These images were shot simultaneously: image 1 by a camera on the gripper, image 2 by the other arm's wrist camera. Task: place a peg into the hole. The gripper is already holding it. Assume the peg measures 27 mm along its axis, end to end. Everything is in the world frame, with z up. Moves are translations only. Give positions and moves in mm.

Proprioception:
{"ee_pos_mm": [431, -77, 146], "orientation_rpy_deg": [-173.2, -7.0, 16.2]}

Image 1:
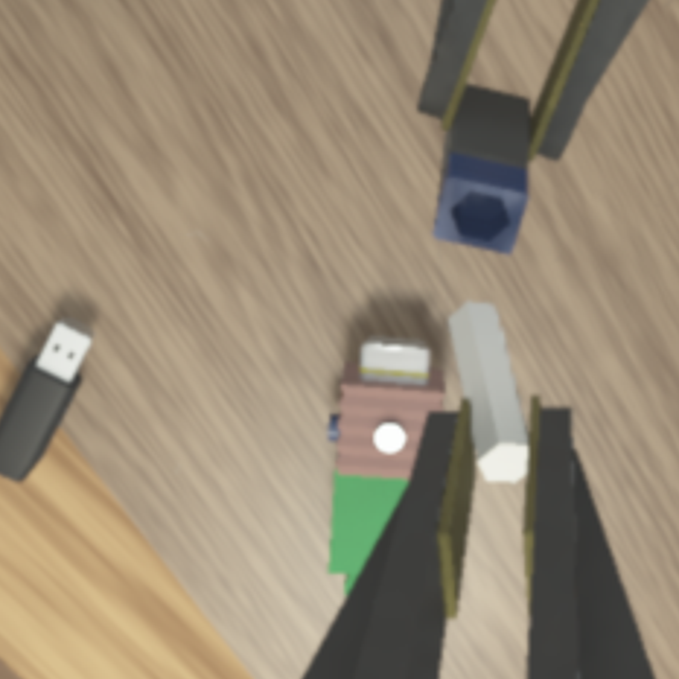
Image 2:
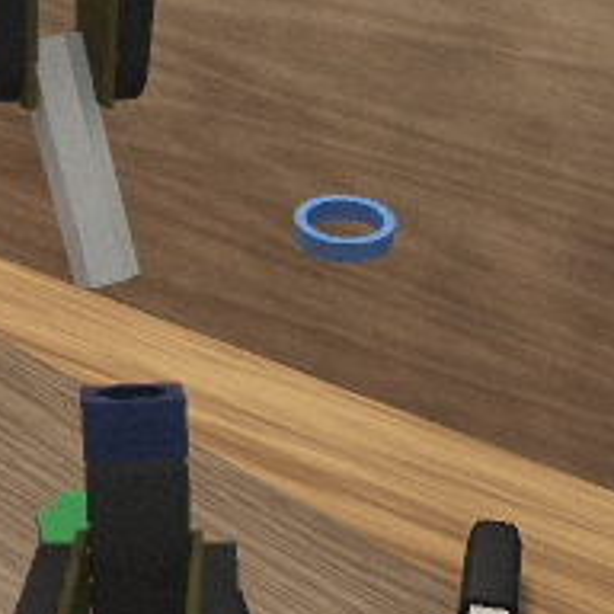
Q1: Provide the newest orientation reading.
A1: [-173.2, -7.0, 16.2]

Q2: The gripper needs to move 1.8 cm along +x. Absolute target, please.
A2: [449, -77, 146]
